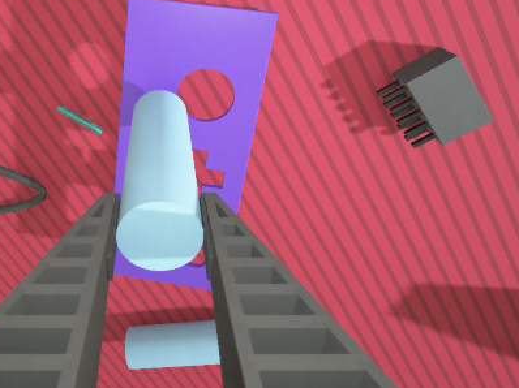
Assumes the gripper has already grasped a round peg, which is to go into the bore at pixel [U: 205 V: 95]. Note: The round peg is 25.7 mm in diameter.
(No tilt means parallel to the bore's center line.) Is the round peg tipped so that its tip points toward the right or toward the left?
Its tip points toward the left.
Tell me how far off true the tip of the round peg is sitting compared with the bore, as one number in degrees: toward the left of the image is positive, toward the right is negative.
6°
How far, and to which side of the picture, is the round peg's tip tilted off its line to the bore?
6° to the left
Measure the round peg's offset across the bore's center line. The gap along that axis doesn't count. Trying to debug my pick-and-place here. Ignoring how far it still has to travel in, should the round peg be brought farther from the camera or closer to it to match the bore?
Closer
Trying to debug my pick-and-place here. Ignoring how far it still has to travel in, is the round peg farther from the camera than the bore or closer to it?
Farther
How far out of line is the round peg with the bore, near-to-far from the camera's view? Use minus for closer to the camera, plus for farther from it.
+9.4 mm
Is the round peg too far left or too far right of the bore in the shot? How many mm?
Left, 20.7 mm
